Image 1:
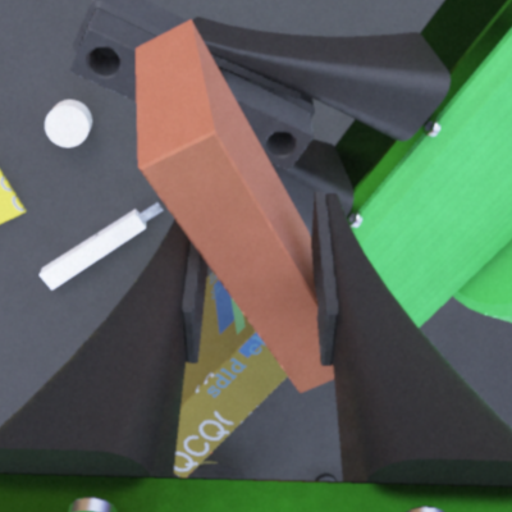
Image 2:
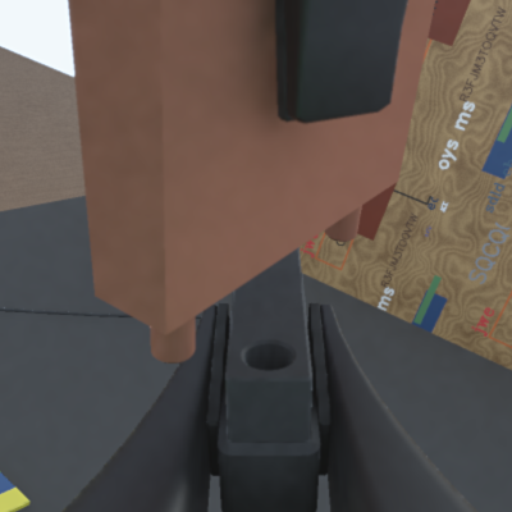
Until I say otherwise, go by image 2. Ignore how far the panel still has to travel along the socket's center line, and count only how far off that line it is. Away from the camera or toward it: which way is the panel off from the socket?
toward

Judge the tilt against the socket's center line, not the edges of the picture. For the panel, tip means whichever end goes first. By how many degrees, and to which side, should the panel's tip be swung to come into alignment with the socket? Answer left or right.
5 degrees, right

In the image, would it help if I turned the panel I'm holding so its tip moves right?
Yes

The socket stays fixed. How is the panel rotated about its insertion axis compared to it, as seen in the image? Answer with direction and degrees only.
clockwise 36 degrees

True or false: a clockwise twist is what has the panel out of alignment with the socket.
True

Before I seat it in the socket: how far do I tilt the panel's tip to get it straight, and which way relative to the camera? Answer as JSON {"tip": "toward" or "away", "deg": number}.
{"tip": "toward", "deg": 6}

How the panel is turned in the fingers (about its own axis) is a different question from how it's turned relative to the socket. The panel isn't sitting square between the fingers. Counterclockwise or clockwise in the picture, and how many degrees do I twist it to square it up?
Clockwise, 25°
